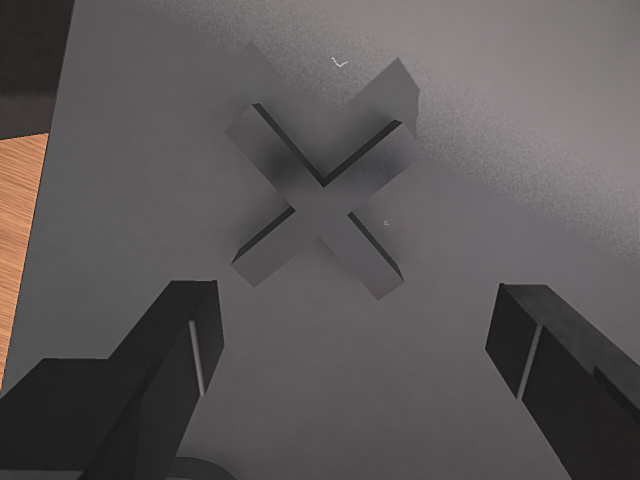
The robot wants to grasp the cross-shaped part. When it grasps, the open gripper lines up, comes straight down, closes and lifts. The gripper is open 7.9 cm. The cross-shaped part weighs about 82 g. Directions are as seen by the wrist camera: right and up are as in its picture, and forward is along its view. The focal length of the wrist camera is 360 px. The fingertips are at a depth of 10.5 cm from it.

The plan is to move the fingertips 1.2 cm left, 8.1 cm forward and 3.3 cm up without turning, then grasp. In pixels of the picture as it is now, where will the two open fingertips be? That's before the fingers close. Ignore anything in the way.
(240, 217) and (392, 219)

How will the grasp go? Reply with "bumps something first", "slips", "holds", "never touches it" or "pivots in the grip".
never touches it
